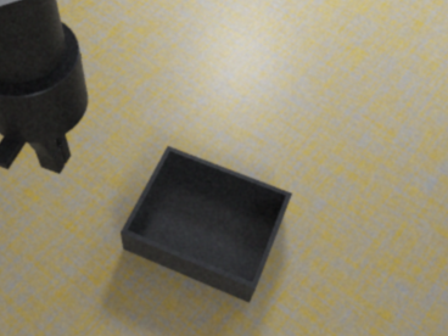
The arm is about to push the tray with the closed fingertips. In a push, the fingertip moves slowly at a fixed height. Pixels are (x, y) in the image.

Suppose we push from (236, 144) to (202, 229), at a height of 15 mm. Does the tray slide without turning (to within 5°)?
Yes.
